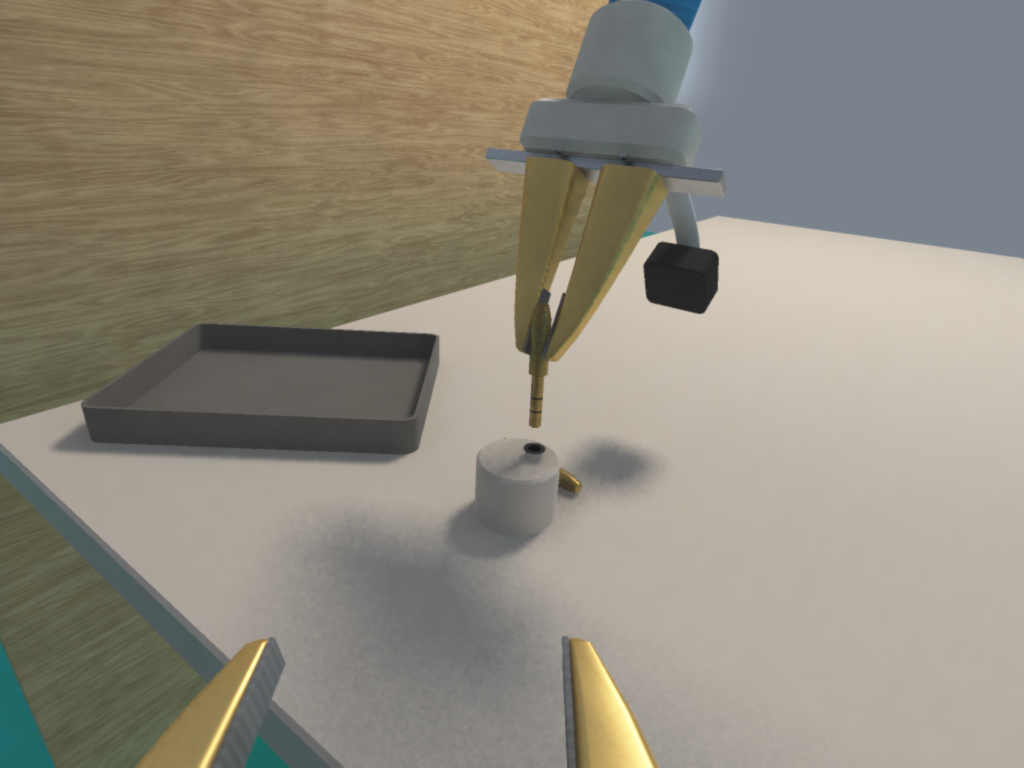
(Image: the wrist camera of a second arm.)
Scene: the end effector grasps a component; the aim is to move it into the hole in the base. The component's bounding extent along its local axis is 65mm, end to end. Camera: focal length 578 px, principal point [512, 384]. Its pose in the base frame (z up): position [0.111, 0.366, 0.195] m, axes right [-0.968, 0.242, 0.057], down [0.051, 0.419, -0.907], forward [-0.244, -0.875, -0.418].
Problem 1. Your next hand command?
Shift the component 0.8 mm right and 2.9 mm towards the camera. Then push it straight in.
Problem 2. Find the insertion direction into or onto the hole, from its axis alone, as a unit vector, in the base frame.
[0.00, 0.00, -1.00]
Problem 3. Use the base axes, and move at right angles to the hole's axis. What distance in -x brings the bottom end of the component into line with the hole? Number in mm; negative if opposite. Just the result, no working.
-0.2
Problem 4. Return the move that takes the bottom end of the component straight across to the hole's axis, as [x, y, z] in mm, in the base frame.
[0.2, 3.0, 0.0]
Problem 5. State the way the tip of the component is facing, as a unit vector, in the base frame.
[-0.01, 0.02, -1.00]
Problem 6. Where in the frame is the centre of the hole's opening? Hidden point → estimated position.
[534, 448]
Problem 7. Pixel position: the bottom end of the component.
[534, 426]
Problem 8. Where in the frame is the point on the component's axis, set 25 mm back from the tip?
[537, 382]
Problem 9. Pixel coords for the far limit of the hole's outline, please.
[534, 445]
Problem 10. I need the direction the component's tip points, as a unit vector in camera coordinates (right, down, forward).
[-0.04, 0.92, 0.40]
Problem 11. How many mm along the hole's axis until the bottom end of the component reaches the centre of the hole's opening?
11.7 mm
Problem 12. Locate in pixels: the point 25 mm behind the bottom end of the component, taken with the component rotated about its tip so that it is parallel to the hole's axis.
[538, 382]
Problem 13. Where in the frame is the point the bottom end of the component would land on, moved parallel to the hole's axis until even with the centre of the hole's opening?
[533, 445]
